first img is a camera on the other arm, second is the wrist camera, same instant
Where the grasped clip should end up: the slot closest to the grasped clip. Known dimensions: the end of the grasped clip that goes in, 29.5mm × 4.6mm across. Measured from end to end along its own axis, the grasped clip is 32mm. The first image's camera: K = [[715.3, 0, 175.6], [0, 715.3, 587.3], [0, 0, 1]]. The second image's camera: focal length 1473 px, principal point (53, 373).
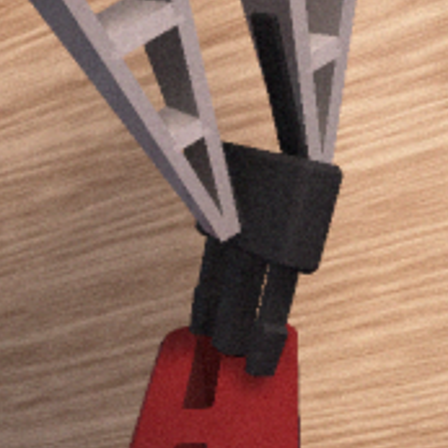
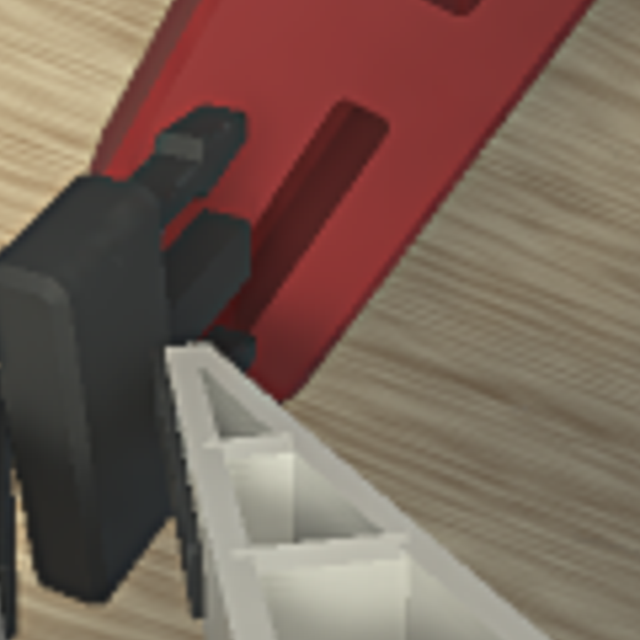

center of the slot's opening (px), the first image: (205, 366)
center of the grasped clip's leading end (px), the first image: (228, 352)
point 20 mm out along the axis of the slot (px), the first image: (192, 253)
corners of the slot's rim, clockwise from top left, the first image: (199, 331), (225, 329), (213, 408), (181, 410)
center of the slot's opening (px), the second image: (278, 241)
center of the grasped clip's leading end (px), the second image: (229, 238)
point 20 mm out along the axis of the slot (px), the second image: (260, 372)
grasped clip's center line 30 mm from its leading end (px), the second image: (54, 441)
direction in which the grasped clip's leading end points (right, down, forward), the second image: [0.52, -0.58, 0.62]
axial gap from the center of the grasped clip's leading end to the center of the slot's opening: 2 mm
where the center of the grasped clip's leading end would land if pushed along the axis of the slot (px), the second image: (231, 226)
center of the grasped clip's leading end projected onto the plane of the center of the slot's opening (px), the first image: (229, 362)

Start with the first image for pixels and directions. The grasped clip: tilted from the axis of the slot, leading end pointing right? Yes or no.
no

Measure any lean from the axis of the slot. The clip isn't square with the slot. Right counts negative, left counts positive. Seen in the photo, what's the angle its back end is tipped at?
-18.1°

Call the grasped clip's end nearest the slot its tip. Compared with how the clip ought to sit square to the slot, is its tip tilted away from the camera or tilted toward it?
Toward it

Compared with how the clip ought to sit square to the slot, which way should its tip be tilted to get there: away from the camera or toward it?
Away from the camera

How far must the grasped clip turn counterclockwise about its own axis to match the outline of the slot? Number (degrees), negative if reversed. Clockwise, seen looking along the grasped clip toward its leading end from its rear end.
-29.9

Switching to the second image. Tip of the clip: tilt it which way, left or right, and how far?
20.2° to the left

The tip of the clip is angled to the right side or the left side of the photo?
It is angled to the right side.
